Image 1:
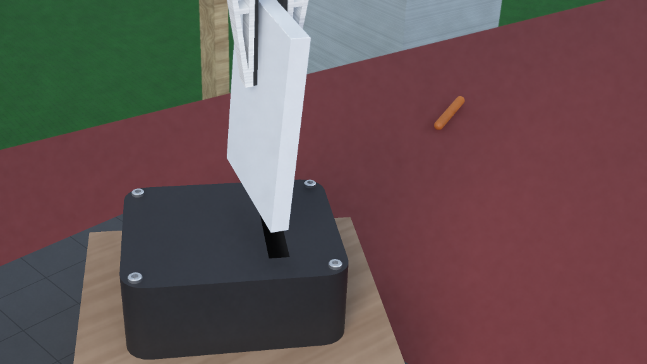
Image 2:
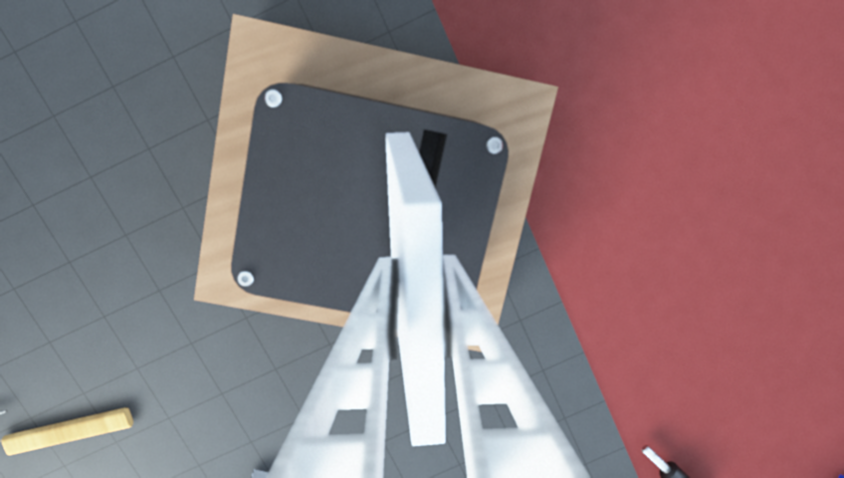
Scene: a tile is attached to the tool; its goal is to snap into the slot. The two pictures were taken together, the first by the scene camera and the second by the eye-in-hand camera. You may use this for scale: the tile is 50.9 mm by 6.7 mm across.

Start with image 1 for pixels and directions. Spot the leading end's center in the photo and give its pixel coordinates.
(255, 192)

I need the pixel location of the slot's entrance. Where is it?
(271, 220)

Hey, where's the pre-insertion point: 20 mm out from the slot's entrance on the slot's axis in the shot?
(271, 175)

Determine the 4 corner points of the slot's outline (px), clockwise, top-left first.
(254, 187), (273, 187), (289, 257), (268, 258)

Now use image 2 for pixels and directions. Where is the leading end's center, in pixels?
(400, 216)

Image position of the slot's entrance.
(418, 210)

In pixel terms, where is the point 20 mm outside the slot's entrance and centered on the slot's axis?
(421, 223)

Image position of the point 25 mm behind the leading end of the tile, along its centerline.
(406, 244)

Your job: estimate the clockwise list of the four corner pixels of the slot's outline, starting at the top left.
(423, 128), (447, 134), (413, 287), (391, 282)

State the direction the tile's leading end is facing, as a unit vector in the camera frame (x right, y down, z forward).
[-0.09, -0.33, 0.94]

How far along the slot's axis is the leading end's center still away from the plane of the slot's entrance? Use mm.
13 mm

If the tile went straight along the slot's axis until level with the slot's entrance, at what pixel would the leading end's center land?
(400, 208)

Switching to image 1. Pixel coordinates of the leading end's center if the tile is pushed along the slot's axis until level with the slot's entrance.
(255, 221)

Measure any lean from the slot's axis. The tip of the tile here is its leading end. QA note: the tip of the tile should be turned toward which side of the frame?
Right

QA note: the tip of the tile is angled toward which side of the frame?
Left

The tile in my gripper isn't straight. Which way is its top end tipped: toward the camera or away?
Toward the camera.

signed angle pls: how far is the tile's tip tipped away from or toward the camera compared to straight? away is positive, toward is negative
+4°

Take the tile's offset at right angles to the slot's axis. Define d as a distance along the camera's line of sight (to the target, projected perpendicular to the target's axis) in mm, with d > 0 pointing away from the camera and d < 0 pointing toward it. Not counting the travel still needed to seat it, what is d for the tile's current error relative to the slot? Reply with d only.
-1

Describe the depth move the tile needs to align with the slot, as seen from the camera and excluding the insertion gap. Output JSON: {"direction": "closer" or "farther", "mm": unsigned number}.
{"direction": "farther", "mm": 1}

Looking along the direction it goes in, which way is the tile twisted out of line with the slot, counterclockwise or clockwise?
It's twisted 14° counterclockwise out of line.

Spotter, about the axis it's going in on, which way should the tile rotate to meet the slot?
Clockwise

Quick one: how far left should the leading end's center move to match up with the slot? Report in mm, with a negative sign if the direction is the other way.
-6
